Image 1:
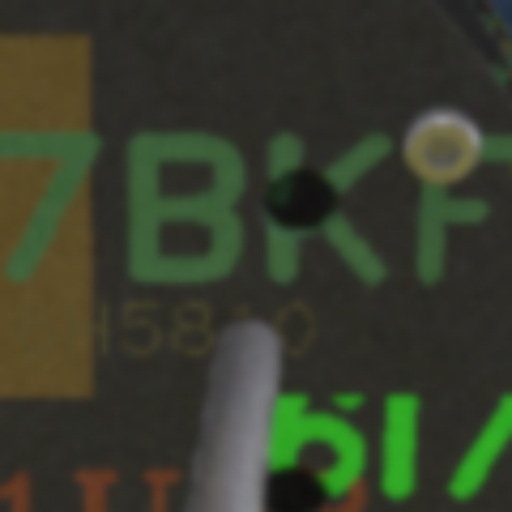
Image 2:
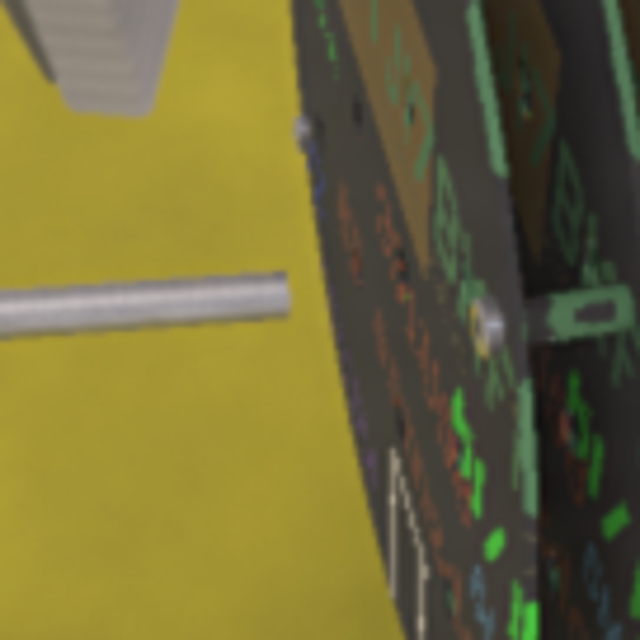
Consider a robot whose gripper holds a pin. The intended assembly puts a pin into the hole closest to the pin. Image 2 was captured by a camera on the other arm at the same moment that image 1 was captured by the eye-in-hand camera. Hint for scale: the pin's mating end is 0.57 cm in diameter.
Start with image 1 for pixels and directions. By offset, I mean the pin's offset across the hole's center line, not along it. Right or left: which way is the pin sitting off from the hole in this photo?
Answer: left
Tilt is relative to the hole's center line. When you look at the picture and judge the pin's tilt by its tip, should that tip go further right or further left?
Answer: The tip should go further left.
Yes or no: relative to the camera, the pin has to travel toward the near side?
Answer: Yes
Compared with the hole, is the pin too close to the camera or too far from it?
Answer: Too far
